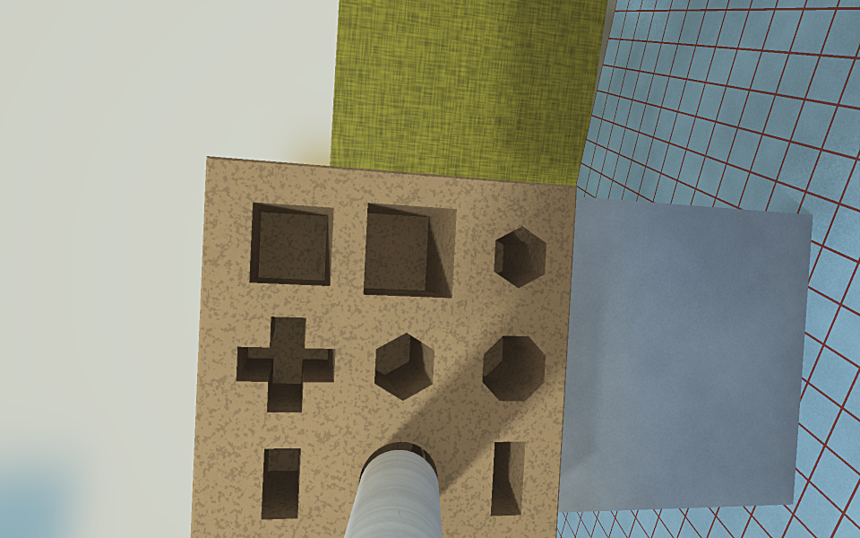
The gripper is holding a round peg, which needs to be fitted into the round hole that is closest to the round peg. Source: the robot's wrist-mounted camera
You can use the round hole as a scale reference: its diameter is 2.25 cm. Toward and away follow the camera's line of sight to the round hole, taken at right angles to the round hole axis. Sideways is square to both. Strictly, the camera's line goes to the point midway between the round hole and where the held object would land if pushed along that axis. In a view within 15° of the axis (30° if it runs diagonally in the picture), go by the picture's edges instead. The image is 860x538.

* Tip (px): [399, 489]
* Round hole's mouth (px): [398, 481]
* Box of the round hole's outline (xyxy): [359, 442, 437, 520]
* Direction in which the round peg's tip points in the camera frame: [0.00, -0.02, 1.00]
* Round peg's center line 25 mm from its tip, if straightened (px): [416, 529]
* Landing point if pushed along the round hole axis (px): [396, 484]
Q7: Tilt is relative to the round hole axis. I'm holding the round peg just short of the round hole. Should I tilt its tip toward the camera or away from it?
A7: Toward the camera.
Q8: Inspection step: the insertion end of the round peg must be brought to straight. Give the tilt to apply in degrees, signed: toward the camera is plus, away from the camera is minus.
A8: 5°
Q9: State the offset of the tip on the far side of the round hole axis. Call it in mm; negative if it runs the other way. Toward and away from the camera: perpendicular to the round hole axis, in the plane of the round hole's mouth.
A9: 1
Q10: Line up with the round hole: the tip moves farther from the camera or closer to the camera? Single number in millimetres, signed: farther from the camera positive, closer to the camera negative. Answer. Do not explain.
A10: -1
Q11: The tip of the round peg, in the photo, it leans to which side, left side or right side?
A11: right
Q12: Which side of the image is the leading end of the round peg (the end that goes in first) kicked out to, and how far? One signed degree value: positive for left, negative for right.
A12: -10°
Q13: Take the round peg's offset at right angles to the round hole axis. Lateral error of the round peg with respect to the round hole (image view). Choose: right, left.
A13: Left
